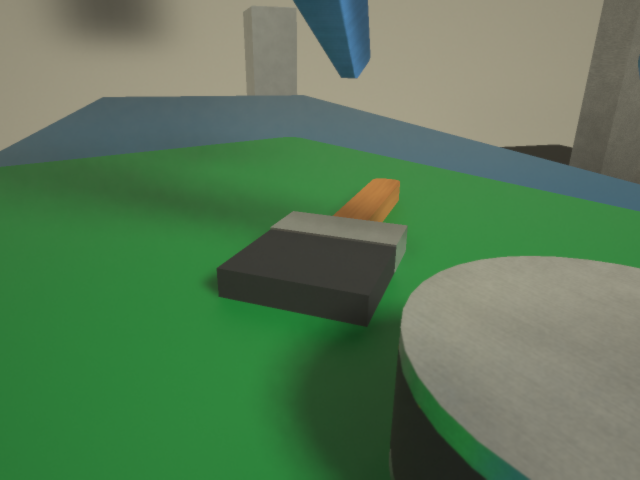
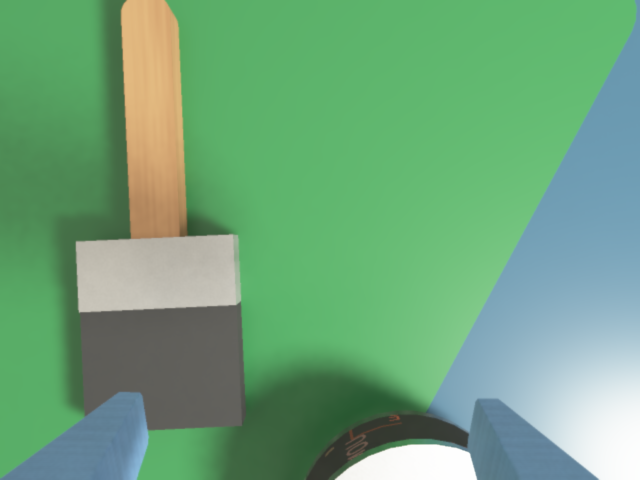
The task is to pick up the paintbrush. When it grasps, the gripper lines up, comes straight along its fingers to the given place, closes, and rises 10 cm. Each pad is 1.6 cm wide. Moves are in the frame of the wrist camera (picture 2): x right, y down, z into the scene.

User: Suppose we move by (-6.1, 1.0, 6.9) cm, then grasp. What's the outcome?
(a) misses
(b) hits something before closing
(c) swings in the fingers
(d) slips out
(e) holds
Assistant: e

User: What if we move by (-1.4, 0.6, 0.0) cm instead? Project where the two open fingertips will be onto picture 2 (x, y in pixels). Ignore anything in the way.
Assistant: (88, 440) and (414, 445)
